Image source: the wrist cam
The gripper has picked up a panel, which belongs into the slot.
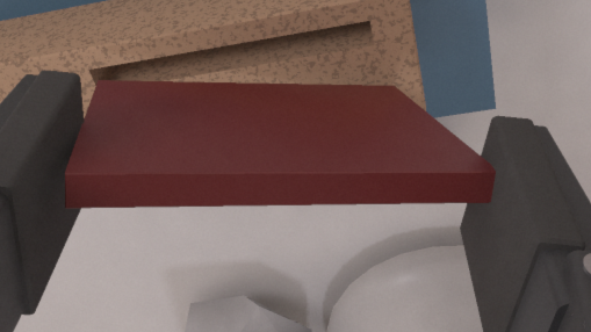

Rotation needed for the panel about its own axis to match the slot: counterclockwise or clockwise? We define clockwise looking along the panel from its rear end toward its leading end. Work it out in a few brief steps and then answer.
Across its leading end, its midline runs from (98, 92) to (392, 96)
Matched to the slot, that would run from (105, 136) to (390, 54)
So it's rolled about 18° clockwise
Final answer: Counterclockwise
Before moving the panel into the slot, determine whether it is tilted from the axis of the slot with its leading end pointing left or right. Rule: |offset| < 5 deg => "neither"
Left
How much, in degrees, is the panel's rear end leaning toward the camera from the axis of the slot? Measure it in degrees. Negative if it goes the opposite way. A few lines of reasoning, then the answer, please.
Leading end at (251, 94)
50 mm back along its center line: (290, 183)
If it were straight, that would be at (220, 264)
The difference has a component of 77.6 px toward the camera
At about 4.62 px/mm, that's 77.6 / 4.62 = 16.8 mm
Its rear end leans asin(16.8 / 50) = 20° that way, so its leading end points away from the camera
Final answer: +20
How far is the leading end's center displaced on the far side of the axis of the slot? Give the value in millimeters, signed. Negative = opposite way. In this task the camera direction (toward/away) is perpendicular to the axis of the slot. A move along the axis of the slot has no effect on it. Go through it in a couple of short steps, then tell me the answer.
Leading end at (251, 94), slot at (228, 57)
Gap along the axis ≈ 9.0 mm
Pushed straight in, it lands at (254, 73)
Its miss has a component of 9.6 px away from the camera
Scale that way ≈ 3.6 px/mm
Offset = 9.6 / 3.6 = 2.7 mm
Final answer: +2.7
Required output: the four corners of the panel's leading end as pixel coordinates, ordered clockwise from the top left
(98, 79), (394, 85), (391, 107), (97, 104)
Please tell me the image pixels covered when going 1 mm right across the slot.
4.3
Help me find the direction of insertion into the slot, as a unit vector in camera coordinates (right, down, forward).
[0.06, -0.51, 0.86]
